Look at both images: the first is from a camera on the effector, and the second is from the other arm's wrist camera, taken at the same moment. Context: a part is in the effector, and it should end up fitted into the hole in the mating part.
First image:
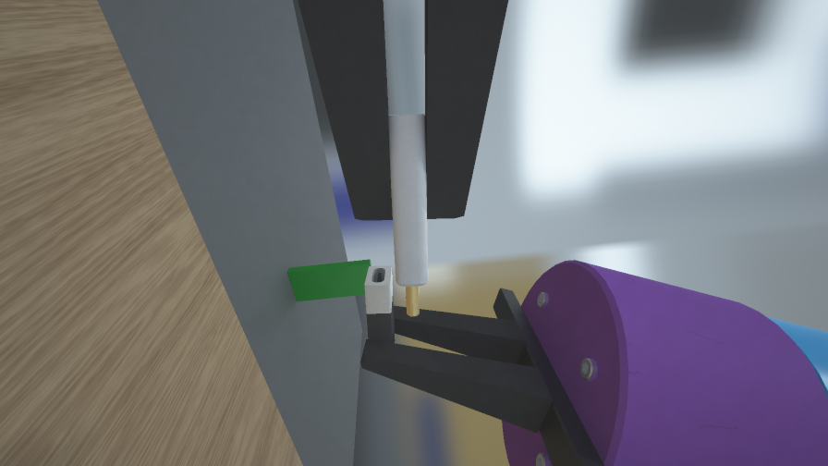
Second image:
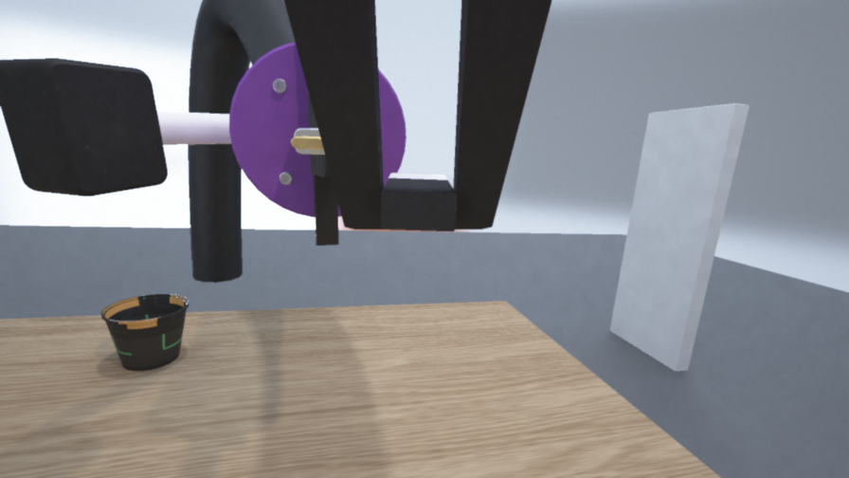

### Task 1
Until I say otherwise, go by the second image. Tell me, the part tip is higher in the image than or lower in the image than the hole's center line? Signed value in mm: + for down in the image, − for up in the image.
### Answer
-9.7
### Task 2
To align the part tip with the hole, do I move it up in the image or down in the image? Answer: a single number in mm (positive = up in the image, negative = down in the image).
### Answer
-9.7
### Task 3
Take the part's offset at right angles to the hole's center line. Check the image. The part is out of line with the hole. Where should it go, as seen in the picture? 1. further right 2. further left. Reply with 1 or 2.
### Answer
1
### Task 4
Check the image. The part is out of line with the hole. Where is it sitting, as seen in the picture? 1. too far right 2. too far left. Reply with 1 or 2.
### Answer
2
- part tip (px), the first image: (412, 306)
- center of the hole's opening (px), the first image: (378, 274)
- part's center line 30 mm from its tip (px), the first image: (407, 153)
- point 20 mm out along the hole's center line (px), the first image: (374, 201)
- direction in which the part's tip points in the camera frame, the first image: [0.03, 0.95, 0.31]
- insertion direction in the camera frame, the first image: [0.02, 0.95, 0.31]
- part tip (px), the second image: (309, 142)
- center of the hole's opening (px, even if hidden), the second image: (417, 188)
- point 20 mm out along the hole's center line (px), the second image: (417, 177)
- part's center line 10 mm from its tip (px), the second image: (320, 141)
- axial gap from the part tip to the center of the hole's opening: 4.0 mm
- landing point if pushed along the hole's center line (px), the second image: (304, 143)
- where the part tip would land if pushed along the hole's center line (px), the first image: (413, 323)
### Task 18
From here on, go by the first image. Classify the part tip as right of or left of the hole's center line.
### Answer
right
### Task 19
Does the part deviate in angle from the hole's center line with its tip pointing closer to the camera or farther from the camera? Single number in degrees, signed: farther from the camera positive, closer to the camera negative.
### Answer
0.0
